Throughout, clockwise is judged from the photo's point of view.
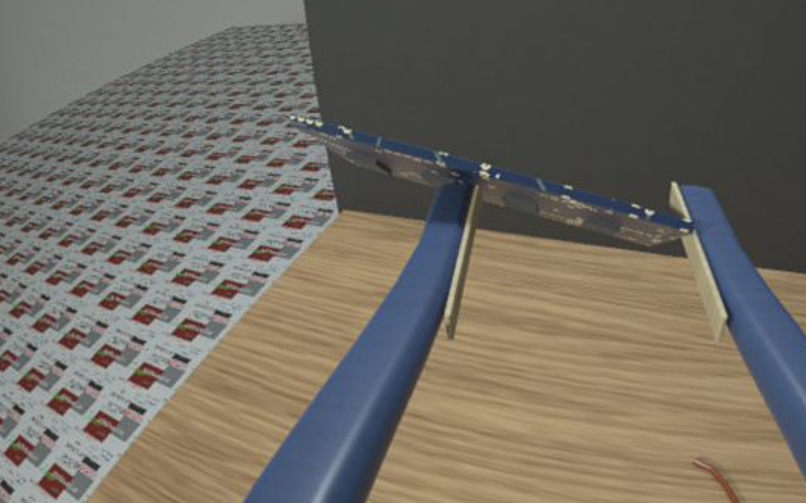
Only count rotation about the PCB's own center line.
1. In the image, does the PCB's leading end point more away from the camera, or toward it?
Away

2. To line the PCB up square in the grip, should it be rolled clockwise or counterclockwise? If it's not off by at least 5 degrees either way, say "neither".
Counterclockwise
